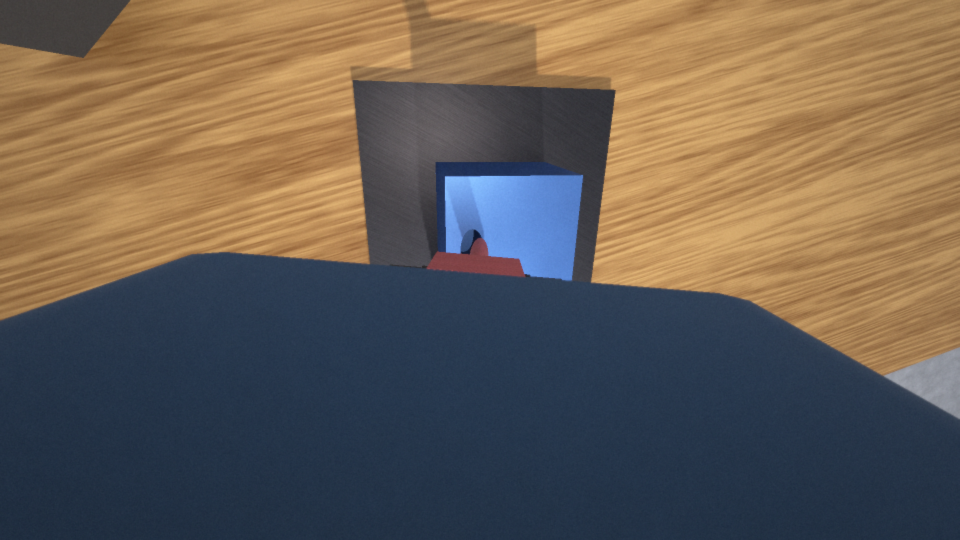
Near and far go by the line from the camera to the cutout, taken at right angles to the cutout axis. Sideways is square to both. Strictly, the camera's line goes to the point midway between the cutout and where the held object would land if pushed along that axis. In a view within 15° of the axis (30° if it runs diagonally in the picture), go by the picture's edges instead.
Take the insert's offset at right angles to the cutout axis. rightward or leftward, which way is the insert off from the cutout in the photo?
rightward
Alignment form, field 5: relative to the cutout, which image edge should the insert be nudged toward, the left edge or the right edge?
Left edge
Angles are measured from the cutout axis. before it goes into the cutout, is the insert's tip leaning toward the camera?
no
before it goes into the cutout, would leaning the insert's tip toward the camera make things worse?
no
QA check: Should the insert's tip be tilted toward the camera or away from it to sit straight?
The tip should be tilted 12° toward the camera.
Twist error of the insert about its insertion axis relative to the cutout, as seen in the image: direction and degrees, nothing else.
clockwise 5°
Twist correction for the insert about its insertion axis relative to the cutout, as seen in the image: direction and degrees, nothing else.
counterclockwise 5°
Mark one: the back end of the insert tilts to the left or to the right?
left
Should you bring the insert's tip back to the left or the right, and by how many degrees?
The left, 7°
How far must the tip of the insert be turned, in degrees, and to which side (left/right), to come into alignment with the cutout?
7 degrees, left
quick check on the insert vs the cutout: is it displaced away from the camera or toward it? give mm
away from the camera, 2.4 mm
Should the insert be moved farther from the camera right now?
No
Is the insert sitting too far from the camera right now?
Yes
